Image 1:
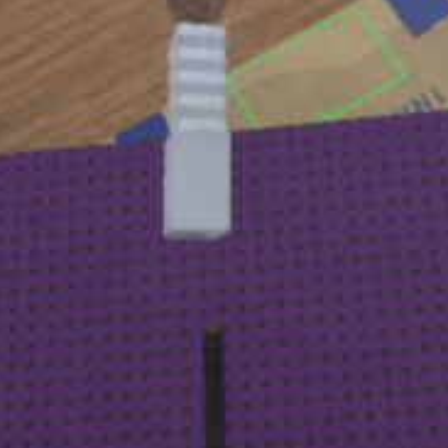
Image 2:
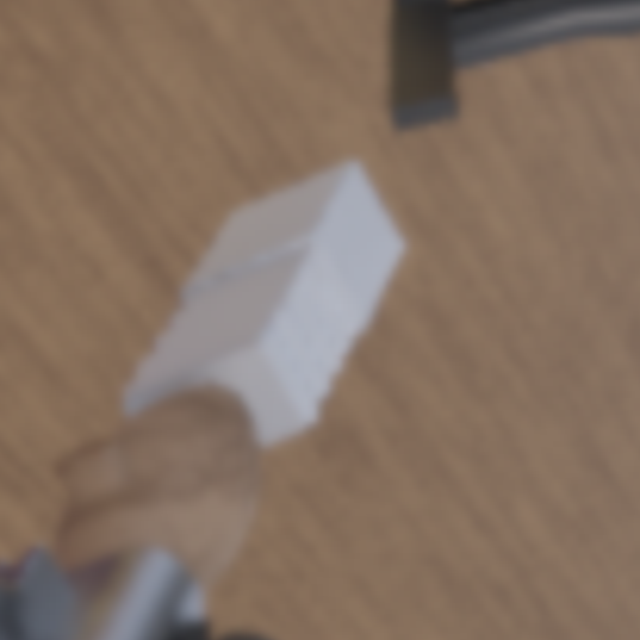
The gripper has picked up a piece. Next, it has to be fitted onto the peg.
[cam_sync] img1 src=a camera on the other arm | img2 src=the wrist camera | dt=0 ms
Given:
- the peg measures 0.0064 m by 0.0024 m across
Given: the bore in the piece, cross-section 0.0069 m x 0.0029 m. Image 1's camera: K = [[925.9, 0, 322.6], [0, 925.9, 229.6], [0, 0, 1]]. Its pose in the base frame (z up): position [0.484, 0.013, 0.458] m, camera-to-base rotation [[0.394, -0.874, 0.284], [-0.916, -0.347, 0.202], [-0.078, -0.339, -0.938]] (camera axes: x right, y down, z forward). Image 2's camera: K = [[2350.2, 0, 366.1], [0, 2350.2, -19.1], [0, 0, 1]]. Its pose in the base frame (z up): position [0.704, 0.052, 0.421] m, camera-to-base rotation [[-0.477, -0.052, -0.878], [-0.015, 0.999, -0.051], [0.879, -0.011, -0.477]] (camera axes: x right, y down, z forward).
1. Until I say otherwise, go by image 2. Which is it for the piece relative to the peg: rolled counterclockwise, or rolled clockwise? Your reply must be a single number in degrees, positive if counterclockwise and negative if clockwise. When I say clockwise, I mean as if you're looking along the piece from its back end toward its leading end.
15
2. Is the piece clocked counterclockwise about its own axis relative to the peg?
yes
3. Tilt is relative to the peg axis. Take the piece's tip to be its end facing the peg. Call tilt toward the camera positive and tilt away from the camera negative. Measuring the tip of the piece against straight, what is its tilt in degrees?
+4°
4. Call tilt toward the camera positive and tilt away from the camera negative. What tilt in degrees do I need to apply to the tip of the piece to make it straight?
-4°
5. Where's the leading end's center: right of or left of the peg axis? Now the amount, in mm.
9.6 mm left
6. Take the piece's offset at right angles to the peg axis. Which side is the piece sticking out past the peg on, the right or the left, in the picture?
left
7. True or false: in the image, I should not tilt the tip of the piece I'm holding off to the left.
False
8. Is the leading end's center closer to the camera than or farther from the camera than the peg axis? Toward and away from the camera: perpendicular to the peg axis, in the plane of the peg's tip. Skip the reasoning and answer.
farther
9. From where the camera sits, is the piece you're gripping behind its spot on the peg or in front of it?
Behind
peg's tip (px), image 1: (213,327)
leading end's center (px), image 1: (196,234)
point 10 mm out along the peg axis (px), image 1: (212,263)
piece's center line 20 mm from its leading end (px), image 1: (196,116)
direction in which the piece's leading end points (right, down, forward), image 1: [0.01, 0.99, -0.10]
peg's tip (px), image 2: (424,114)
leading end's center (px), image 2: (317,229)
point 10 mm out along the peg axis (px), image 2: (426,150)
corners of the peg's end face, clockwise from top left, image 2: (389,110), (454,95), (460,118), (395,133)
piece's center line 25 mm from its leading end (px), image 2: (243,361)
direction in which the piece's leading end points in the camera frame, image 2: [0.22, -0.33, 0.92]
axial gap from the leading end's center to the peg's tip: 13.2 mm
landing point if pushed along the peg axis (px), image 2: (321,177)
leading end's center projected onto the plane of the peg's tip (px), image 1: (198,312)
